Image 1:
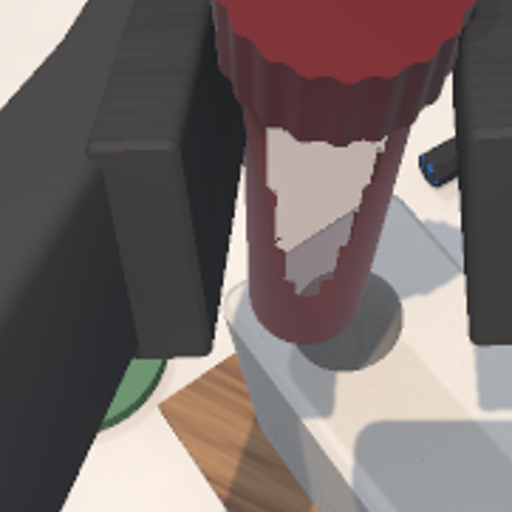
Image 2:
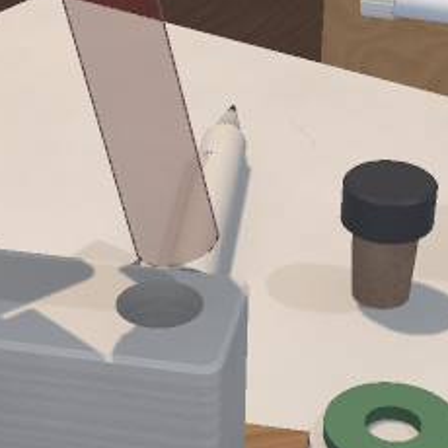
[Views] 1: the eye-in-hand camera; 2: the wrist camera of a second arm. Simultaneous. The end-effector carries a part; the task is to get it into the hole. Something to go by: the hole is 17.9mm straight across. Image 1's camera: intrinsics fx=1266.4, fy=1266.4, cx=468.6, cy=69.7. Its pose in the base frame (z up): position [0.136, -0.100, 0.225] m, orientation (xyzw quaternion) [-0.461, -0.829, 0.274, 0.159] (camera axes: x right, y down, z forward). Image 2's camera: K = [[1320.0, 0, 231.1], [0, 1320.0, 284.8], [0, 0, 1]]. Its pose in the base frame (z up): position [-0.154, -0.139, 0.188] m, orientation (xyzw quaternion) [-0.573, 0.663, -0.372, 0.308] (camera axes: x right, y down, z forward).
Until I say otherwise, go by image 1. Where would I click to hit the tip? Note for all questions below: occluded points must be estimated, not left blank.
[306, 289]

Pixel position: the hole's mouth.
[346, 318]

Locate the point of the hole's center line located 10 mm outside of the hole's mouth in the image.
[342, 289]

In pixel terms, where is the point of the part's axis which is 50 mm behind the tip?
[319, 177]

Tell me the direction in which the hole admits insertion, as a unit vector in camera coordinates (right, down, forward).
[-0.01, 0.60, 0.80]

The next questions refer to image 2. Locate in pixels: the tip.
[178, 248]

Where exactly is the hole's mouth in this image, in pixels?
[159, 303]

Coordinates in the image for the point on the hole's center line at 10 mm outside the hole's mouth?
[159, 261]

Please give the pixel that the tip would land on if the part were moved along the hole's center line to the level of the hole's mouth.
[178, 293]

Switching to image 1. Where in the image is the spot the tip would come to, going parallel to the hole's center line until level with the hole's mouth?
[312, 321]

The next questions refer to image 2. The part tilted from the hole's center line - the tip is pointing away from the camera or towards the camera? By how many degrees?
towards, 5°

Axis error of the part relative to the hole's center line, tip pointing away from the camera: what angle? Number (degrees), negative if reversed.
-5

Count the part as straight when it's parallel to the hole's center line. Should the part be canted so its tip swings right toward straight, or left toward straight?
Left

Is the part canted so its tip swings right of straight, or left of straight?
Right

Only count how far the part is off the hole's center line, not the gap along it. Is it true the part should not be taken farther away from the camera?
Yes

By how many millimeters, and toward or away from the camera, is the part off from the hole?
4 mm away from the camera.
